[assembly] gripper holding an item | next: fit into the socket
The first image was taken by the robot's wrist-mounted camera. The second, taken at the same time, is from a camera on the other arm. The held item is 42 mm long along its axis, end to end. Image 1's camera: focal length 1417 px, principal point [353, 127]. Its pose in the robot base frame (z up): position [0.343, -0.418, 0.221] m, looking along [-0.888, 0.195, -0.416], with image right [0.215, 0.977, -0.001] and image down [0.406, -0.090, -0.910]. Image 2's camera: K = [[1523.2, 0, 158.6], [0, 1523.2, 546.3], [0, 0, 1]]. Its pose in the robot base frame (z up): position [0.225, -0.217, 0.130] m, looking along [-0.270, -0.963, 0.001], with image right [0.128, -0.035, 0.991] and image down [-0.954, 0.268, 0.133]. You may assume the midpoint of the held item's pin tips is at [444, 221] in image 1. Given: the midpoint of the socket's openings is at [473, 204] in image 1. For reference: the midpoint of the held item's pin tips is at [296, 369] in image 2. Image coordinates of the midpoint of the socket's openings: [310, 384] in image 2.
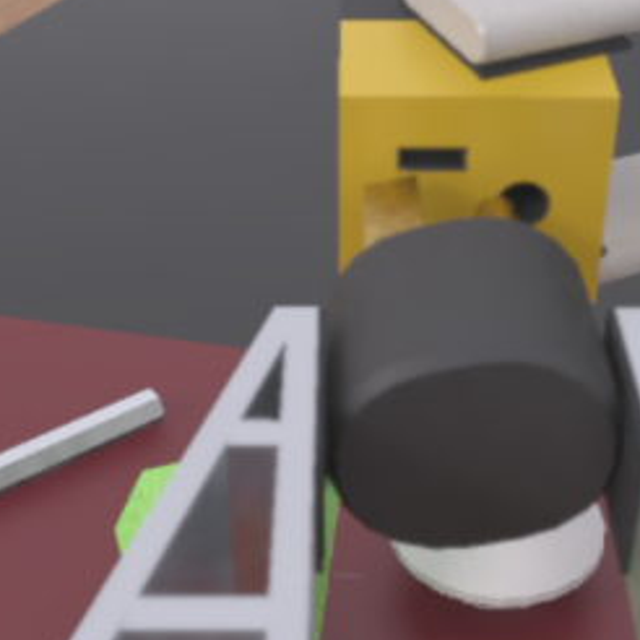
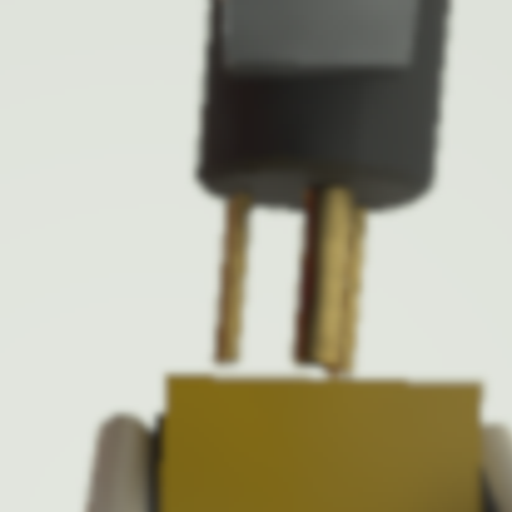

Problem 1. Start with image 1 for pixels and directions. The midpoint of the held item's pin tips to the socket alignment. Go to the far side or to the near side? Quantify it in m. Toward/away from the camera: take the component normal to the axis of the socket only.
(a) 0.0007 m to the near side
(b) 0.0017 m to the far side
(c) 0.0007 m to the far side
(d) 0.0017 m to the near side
a
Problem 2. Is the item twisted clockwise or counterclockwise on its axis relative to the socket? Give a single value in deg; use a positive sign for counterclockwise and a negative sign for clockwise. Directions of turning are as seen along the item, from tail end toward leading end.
13
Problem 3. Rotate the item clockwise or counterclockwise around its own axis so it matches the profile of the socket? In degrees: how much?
Clockwise, 13°
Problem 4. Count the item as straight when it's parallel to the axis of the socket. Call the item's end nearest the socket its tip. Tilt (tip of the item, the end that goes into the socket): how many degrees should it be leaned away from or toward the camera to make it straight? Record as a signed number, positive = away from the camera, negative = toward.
-3°
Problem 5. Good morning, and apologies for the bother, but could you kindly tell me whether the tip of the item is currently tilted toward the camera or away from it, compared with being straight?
Away
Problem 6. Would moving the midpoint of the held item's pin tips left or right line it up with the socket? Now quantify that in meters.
Right, 0.0036 m
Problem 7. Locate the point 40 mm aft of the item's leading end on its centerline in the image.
[474, 446]
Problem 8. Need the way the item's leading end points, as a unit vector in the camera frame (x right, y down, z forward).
[-0.01, -0.46, 0.89]
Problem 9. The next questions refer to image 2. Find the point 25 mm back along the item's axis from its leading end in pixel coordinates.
[316, 127]
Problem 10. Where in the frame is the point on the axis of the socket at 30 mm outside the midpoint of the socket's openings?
[319, 86]
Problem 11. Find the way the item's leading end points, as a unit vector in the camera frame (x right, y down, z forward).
[-0.08, 0.99, 0.07]
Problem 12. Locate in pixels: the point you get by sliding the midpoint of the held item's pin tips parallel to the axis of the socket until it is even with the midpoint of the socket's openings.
[295, 385]
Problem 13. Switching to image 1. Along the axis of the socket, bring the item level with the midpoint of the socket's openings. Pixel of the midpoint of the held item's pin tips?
[443, 212]
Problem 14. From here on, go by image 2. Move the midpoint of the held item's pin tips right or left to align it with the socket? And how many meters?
Right, 0.0015 m
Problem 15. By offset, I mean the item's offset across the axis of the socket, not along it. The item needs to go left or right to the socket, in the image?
Right
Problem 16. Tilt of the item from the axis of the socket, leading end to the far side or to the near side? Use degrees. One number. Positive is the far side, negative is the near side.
0
